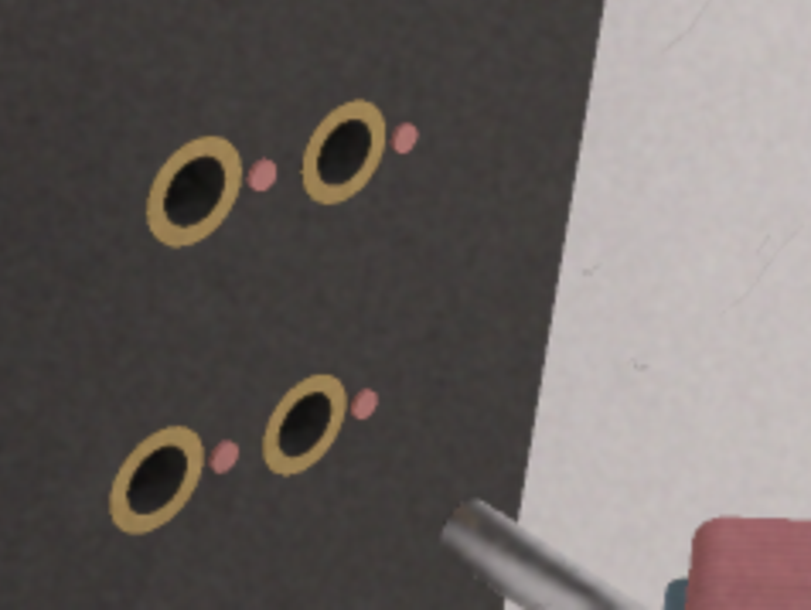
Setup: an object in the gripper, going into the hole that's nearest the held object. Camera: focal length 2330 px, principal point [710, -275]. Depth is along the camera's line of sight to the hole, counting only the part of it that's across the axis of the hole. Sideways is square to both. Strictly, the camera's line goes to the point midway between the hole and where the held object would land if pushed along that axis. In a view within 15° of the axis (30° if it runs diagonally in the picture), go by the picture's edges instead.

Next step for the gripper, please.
It's lined up and straight, so slide it straight in.
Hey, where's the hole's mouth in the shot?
[304, 424]
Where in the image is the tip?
[456, 524]
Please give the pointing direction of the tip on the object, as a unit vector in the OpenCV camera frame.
[-0.76, -0.26, 0.59]
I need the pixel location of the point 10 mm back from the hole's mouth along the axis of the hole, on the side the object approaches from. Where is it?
[406, 492]
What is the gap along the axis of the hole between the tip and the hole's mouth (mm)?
15 mm
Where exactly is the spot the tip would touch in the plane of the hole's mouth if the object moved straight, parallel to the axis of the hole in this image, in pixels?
[306, 423]
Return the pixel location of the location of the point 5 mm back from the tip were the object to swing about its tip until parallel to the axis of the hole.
[512, 561]
